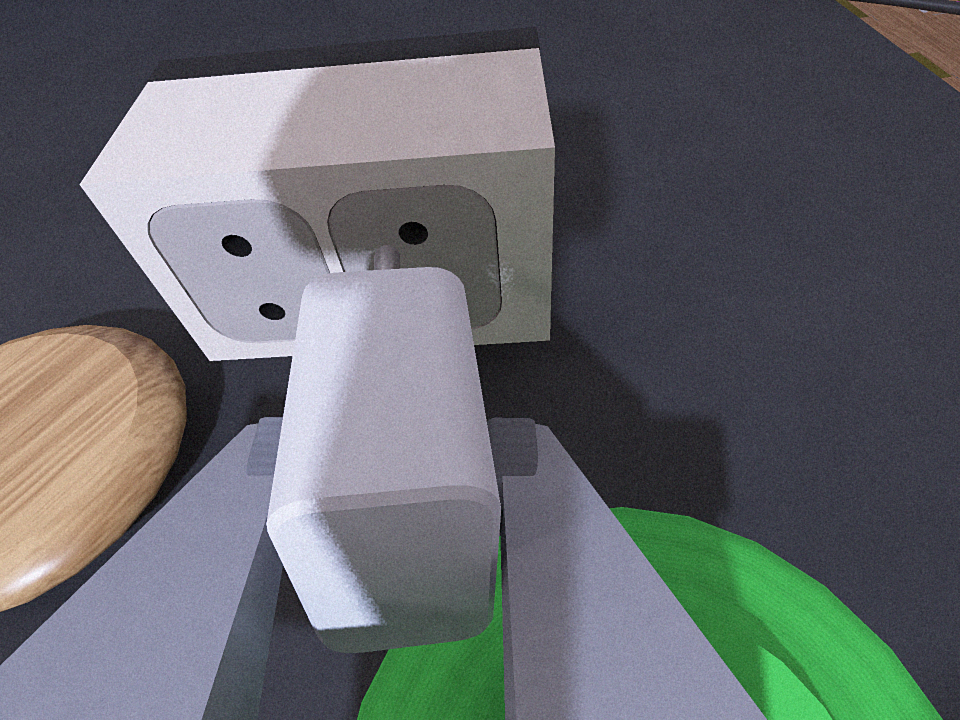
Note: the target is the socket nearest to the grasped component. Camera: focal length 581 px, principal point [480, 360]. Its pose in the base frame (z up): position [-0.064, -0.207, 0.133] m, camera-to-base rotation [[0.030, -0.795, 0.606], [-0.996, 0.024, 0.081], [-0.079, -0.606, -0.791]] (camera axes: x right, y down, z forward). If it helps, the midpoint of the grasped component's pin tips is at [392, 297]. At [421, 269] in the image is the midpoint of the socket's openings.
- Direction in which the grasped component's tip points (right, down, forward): [-0.12, -0.70, 0.71]
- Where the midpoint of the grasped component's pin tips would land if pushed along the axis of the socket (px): [396, 255]
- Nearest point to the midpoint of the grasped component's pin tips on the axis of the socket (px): [418, 310]

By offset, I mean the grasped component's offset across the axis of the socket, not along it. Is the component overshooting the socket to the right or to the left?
left

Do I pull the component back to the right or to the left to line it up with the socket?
right

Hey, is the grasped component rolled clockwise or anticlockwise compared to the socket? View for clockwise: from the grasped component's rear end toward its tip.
Clockwise

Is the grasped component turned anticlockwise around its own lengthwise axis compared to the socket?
No

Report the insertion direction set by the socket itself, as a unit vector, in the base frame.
[1.00, 0.04, 0.00]

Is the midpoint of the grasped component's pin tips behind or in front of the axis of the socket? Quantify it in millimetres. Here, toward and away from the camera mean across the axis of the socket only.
3.1 mm in front

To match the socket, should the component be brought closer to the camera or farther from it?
Farther

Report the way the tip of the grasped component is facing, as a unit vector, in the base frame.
[0.98, 0.16, -0.13]

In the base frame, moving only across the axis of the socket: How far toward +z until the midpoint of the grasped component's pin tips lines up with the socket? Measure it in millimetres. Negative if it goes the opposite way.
-4.3

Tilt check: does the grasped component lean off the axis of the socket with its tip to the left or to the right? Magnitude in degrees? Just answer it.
5° left

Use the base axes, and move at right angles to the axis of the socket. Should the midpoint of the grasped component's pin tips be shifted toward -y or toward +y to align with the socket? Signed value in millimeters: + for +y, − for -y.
-4.2

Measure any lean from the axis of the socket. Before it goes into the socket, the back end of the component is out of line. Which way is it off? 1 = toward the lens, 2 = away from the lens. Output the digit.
1

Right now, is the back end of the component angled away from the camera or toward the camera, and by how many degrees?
Toward the camera, 9 degrees

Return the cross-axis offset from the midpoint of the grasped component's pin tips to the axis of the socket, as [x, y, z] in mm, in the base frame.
[0.2, -4.2, -4.3]
